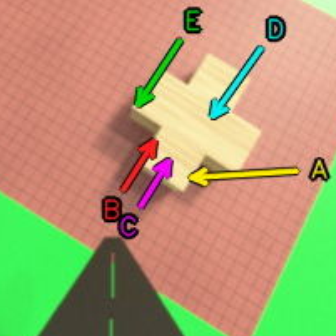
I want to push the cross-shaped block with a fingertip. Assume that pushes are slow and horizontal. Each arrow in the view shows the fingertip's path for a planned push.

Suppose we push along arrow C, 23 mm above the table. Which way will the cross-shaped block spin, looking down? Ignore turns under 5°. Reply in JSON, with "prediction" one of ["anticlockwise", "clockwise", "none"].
{"prediction": "none"}
